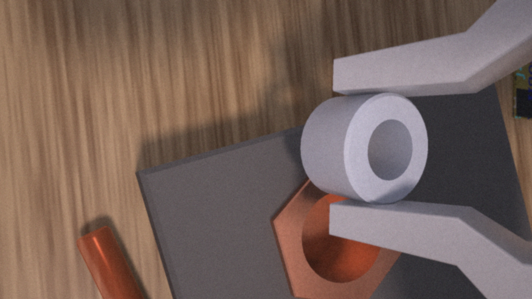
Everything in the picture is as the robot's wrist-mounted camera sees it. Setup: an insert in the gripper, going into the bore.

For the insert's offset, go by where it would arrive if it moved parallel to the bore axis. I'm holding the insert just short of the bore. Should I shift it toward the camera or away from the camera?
I should shift it away from the camera.
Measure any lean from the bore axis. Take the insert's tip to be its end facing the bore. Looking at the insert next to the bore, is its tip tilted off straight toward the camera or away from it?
Its tip is tilted off toward the camera.
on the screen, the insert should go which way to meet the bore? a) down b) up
a
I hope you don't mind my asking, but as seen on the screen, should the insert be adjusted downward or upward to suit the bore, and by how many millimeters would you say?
Downward, 22.3 mm
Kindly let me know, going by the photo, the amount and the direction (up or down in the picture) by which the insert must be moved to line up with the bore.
Down, 22.3 mm
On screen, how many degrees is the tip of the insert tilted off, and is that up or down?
6.7°, up
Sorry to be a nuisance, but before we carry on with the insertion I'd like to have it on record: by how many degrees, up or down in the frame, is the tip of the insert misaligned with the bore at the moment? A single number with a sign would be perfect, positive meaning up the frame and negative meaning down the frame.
+6.7°
